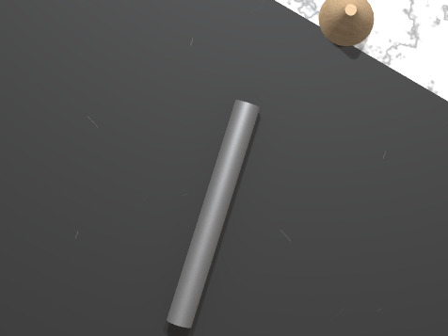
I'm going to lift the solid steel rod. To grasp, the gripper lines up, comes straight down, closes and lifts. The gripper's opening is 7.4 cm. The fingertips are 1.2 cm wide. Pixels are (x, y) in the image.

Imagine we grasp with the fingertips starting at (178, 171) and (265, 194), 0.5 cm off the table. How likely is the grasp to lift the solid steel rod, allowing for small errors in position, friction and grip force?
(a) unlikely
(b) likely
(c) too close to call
b
